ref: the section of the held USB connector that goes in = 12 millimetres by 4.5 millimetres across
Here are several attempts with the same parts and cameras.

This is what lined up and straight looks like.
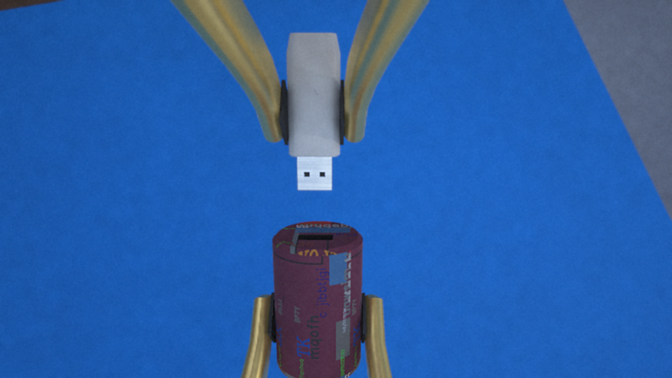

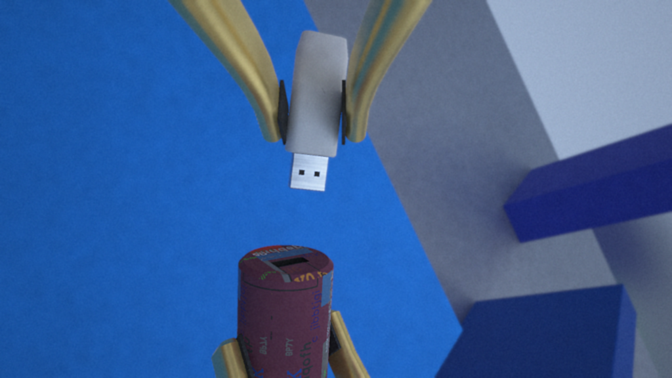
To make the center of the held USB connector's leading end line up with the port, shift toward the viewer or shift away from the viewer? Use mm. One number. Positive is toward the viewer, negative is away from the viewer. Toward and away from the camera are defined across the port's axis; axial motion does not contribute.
3
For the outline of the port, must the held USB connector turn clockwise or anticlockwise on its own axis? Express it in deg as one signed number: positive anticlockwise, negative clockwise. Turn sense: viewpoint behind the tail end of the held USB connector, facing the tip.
20
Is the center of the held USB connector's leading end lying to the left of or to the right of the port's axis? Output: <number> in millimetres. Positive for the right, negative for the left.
4
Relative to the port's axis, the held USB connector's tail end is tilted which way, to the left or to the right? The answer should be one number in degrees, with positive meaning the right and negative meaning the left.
4
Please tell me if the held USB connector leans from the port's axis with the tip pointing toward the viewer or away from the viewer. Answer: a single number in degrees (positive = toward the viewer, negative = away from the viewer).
4
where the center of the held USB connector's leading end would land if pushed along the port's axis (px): (302,259)
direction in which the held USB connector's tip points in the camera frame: [-0.13, 0.99, 0.10]

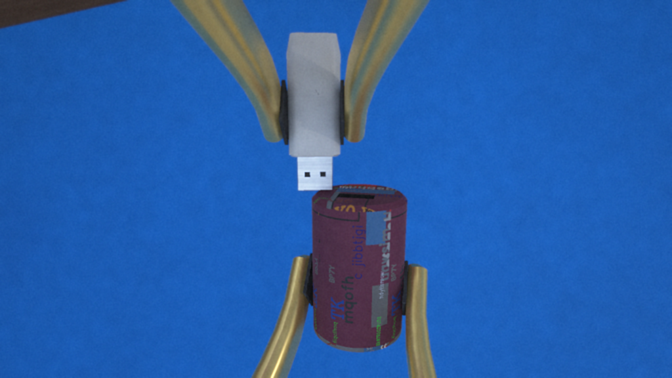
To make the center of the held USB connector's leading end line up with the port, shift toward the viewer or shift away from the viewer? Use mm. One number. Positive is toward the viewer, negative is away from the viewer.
4
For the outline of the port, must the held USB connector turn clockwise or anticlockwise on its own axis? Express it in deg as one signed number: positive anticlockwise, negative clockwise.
-16
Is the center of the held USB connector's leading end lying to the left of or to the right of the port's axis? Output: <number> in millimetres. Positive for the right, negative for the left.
-14
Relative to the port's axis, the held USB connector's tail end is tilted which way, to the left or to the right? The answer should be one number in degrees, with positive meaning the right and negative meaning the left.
0
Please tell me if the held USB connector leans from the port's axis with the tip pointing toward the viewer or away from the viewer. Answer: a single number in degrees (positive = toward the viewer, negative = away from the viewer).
0
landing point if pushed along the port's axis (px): (315,193)
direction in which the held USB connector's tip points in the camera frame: [0.00, 0.97, 0.24]

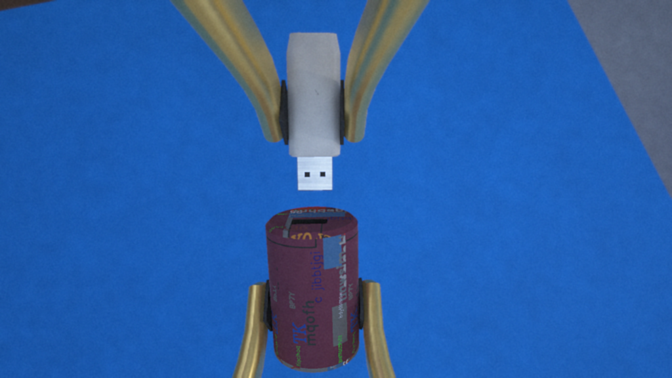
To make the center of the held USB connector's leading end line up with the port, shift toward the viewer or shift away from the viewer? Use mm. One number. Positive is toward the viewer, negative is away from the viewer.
2
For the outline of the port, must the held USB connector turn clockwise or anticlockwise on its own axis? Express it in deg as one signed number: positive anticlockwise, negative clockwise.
-4
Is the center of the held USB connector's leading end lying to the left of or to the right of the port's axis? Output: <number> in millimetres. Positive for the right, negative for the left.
2
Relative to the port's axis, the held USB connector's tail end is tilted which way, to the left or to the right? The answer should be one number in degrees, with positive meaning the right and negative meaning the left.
1
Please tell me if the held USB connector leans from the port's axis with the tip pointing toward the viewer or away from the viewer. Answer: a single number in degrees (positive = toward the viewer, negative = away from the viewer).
0
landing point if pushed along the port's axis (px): (316,219)
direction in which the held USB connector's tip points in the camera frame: [0.00, 0.97, 0.24]

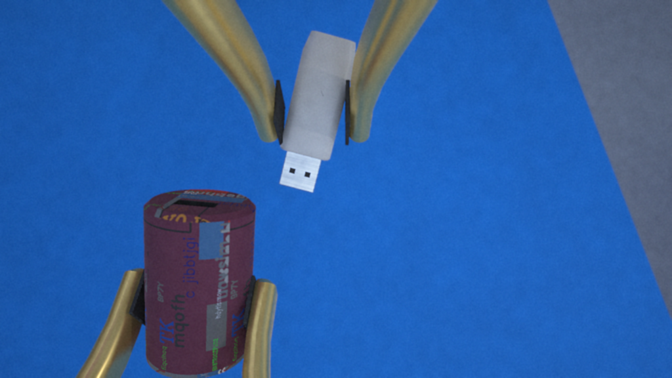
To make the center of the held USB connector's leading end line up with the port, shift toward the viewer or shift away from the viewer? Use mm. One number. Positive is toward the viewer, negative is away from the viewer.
12
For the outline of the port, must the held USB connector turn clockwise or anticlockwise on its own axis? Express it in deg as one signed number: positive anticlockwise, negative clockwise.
0
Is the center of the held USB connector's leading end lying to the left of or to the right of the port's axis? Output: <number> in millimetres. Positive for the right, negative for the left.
32
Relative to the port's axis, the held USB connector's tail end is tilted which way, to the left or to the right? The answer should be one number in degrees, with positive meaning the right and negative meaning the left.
10
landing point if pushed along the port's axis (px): (295,197)
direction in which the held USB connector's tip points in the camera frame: [-0.25, 0.95, 0.19]

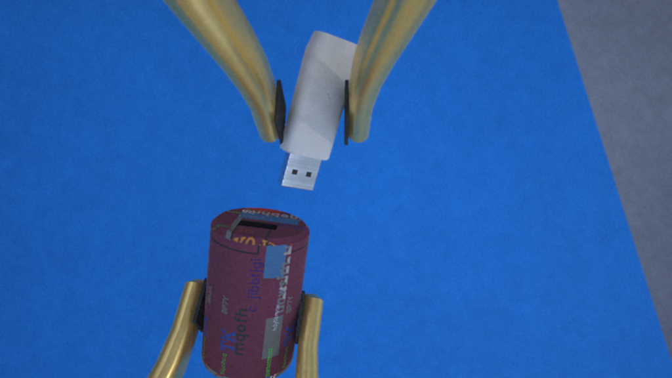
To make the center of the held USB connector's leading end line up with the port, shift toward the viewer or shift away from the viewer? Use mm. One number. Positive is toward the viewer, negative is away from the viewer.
9
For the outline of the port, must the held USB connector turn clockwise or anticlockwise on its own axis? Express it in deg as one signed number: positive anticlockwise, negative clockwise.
-27
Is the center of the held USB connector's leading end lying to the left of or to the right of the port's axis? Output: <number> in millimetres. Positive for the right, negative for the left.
11
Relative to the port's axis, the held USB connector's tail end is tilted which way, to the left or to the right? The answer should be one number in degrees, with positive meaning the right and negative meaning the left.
8
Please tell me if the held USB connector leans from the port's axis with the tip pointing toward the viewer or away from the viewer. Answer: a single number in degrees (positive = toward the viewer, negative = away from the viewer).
-1
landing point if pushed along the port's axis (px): (291,219)
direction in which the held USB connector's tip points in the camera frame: [-0.28, 0.93, 0.24]
